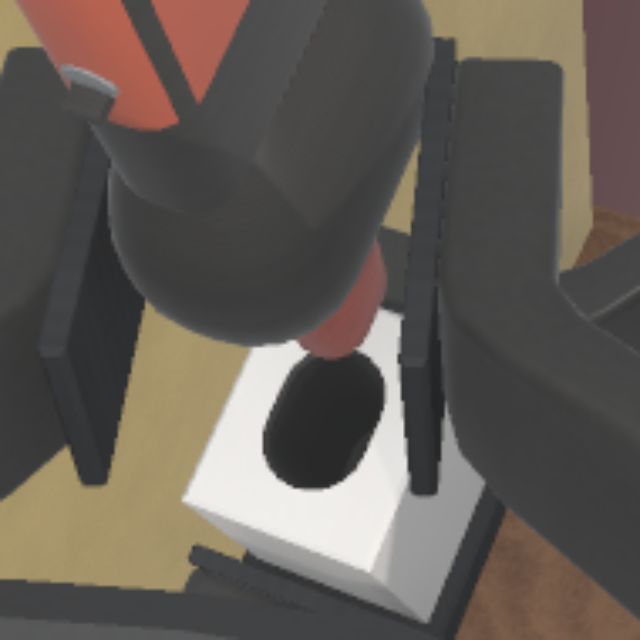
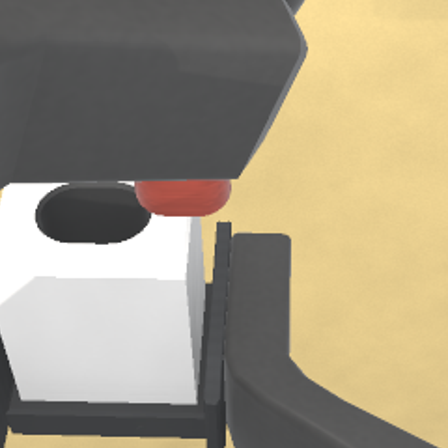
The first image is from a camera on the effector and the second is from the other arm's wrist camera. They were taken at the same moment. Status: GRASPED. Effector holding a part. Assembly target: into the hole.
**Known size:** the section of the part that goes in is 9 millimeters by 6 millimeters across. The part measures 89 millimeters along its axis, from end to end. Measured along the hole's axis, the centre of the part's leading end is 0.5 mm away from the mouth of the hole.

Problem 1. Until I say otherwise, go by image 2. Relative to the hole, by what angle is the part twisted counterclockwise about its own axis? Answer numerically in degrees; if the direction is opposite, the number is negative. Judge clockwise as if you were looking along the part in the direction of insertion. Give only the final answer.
1

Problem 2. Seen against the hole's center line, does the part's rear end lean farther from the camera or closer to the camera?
closer

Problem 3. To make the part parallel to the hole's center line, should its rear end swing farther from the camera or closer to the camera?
farther

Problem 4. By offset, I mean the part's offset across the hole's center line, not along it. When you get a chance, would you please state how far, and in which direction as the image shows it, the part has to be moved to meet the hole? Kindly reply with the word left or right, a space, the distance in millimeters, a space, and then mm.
left 9 mm

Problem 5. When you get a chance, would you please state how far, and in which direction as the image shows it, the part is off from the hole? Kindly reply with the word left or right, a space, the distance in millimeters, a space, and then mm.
right 9 mm

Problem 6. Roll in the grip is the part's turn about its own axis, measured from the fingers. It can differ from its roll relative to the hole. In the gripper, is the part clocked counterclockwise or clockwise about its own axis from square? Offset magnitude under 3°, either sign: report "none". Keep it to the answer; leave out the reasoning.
clockwise

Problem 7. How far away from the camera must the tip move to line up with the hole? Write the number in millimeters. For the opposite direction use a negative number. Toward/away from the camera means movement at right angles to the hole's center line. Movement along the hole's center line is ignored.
-1

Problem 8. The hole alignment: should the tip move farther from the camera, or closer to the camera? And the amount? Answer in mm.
closer, 1 mm

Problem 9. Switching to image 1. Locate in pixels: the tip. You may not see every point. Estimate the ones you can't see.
[339, 303]

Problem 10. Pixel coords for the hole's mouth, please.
[324, 417]

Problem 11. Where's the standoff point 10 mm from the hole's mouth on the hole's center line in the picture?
[287, 376]

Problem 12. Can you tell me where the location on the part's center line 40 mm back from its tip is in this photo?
[261, 91]

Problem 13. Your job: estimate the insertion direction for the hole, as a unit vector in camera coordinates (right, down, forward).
[0.15, 0.38, 0.91]

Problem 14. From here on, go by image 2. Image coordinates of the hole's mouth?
[93, 212]

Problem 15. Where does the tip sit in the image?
[183, 192]

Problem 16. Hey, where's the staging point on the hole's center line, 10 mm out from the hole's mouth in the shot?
[79, 132]

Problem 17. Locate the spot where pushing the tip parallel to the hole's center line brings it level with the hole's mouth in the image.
[184, 195]

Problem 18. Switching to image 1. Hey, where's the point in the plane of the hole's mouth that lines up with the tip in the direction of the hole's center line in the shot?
[341, 305]

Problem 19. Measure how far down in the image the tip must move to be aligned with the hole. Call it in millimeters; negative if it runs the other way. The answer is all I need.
9

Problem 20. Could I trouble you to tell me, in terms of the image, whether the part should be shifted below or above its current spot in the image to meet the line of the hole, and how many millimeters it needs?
Below, 9 mm
